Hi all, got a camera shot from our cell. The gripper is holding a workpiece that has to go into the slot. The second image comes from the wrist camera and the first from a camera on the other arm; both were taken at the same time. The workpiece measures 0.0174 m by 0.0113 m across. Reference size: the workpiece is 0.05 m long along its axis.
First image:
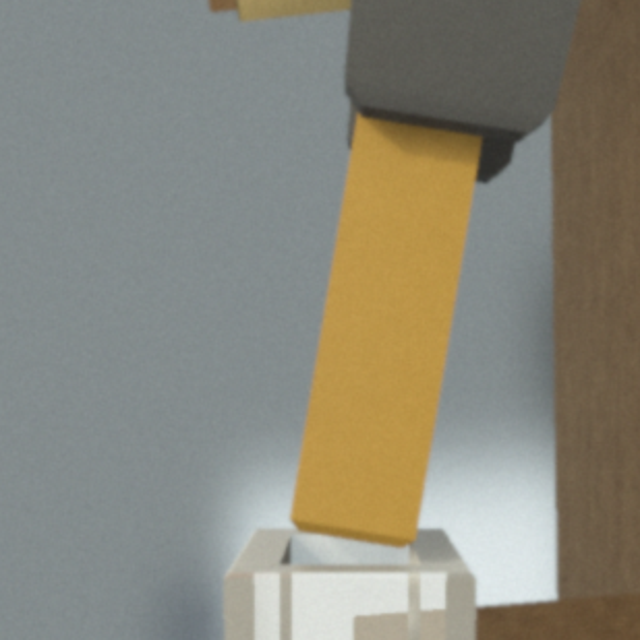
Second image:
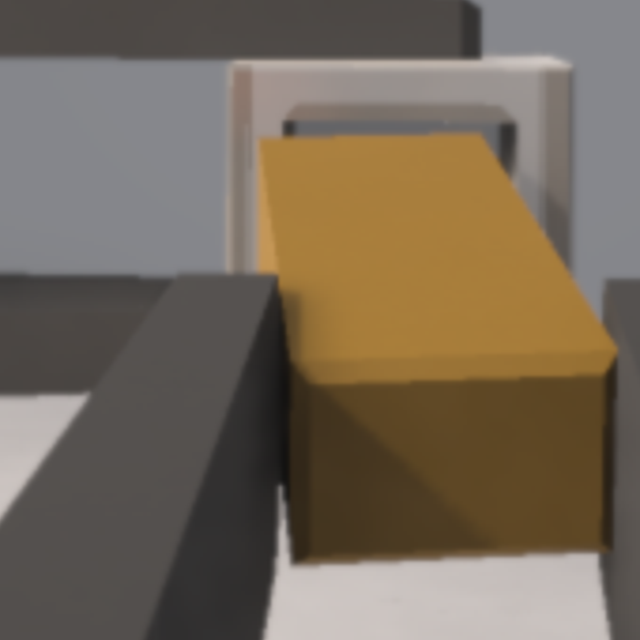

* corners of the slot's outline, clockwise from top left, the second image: (283, 121), (518, 121), (518, 281), (281, 281)
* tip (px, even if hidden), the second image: (368, 202)
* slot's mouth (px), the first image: (350, 547)
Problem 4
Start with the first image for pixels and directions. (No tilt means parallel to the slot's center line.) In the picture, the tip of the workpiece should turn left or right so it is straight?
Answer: right
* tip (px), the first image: (349, 535)
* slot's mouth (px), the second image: (400, 201)
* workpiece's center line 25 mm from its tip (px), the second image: (403, 306)
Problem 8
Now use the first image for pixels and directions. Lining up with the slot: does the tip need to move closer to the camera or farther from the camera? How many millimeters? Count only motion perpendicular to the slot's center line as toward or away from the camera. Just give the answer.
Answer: 3 mm farther
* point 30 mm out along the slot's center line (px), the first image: (350, 242)
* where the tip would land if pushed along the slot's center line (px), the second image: (368, 200)
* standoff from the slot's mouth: 2 mm
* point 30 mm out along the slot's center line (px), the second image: (406, 252)
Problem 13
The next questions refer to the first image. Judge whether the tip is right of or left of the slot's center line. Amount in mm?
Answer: 0 mm
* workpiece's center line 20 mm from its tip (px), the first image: (383, 332)
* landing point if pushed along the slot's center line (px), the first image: (349, 552)
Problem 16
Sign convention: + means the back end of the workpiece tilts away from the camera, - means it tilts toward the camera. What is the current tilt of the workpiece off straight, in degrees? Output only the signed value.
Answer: +6
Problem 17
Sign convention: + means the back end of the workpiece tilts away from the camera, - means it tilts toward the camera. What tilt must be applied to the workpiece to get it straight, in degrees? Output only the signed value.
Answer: -6
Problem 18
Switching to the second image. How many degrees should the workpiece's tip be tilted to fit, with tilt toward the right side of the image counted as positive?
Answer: 6°
